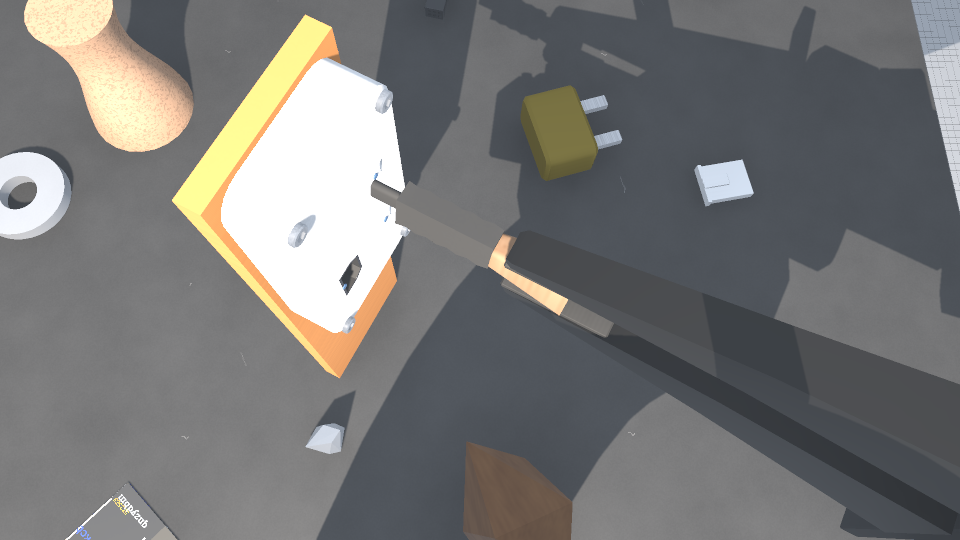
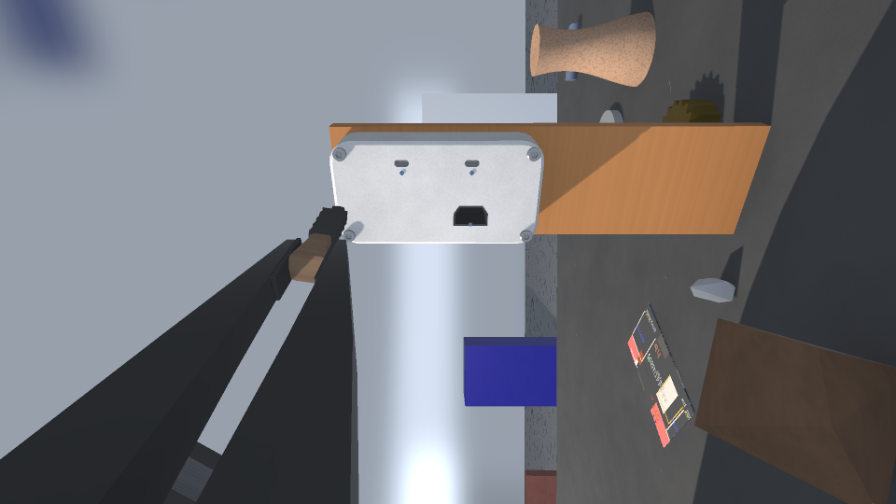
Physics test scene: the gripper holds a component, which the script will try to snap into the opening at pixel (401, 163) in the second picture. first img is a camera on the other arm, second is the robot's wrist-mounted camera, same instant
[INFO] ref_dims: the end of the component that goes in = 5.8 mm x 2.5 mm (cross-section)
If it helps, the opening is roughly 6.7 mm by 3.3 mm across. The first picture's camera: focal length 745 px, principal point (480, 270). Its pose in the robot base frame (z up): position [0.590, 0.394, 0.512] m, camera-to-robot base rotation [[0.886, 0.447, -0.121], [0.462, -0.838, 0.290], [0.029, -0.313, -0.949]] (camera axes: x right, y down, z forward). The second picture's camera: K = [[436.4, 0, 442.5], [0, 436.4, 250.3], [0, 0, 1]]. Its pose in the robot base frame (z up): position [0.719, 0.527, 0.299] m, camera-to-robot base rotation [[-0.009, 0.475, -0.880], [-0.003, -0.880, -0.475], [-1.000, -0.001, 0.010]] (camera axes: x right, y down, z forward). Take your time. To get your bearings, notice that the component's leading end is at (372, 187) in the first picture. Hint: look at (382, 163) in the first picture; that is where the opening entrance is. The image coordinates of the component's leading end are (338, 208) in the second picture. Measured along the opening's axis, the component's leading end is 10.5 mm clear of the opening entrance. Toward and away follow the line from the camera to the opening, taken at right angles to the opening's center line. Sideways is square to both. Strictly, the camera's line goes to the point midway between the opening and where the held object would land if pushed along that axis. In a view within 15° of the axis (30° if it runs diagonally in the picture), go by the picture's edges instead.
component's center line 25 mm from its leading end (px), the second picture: (326, 232)
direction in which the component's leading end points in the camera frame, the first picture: [-0.89, -0.45, 0.10]
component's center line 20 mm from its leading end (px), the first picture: (446, 224)
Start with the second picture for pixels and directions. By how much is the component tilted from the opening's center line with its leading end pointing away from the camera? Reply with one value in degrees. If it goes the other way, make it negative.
+1
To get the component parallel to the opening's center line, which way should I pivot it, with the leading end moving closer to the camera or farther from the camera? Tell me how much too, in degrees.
1 deg closer
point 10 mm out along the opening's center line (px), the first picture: (413, 178)
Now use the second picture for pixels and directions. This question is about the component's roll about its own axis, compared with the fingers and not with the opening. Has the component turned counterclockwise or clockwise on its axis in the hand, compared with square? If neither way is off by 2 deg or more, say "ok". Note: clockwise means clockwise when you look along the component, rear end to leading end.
clockwise
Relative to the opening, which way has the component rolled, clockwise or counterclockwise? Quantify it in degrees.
10 deg clockwise
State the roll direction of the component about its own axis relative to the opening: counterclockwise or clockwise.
clockwise
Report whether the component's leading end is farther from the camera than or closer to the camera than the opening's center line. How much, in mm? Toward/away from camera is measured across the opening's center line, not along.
29 mm farther
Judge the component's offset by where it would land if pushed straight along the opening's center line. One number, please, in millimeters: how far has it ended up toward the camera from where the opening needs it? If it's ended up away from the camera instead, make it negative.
-29 mm
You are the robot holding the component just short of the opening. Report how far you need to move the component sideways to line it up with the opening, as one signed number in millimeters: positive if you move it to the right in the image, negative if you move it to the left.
+17 mm
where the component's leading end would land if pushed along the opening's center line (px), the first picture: (335, 168)
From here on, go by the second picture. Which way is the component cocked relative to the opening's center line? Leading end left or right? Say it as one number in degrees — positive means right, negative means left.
-1
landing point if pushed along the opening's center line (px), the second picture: (343, 199)
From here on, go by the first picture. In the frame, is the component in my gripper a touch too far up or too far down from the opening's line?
down
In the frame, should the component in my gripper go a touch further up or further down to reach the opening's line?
up
